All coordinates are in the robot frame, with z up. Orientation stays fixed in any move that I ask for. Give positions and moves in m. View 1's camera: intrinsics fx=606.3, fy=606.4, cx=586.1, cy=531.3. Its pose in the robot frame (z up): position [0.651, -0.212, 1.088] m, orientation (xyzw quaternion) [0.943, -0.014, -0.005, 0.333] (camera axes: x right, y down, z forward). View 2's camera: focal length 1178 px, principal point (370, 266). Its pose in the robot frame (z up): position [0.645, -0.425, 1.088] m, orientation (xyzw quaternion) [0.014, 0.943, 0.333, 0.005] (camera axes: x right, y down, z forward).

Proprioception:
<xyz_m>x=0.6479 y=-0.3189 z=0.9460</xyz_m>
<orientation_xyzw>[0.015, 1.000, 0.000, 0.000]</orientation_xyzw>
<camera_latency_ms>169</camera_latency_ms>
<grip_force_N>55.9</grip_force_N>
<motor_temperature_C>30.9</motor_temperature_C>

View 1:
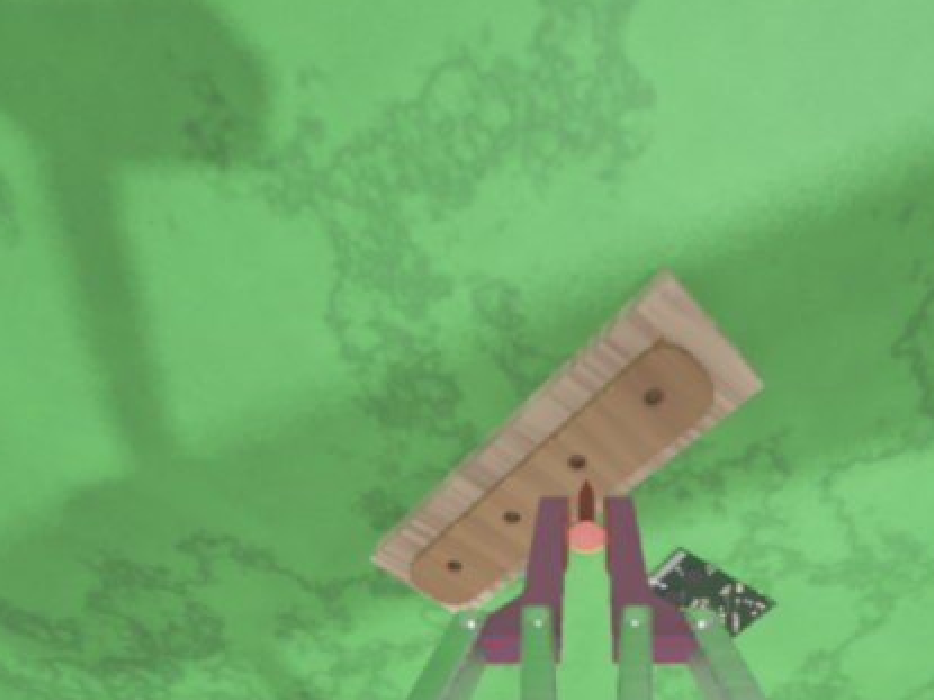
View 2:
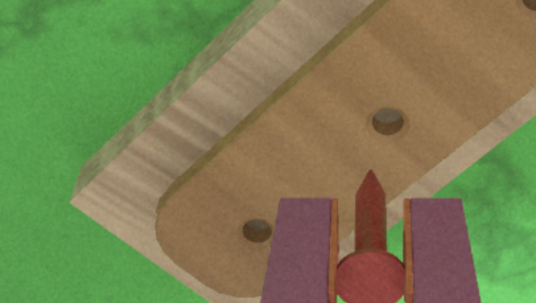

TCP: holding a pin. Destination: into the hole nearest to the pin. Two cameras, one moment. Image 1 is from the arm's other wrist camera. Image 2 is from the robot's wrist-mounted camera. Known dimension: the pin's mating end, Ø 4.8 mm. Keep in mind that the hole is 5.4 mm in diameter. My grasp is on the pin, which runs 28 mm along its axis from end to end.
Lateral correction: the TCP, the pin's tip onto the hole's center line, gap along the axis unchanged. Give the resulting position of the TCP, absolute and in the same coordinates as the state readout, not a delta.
x=0.6450 y=-0.3200 z=0.9460
